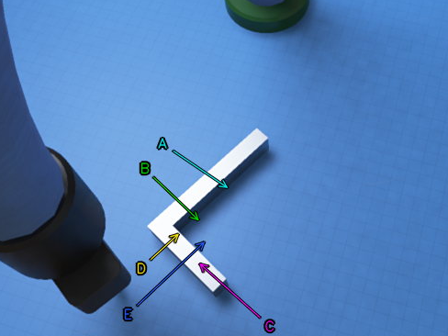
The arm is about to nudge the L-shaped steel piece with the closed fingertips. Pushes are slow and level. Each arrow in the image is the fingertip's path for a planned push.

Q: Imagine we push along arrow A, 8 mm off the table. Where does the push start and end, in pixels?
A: From [173, 151] to [226, 187]

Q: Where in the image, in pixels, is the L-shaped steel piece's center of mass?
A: [205, 210]

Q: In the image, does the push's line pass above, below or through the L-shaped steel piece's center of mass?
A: Above it

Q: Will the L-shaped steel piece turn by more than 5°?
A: Yes.
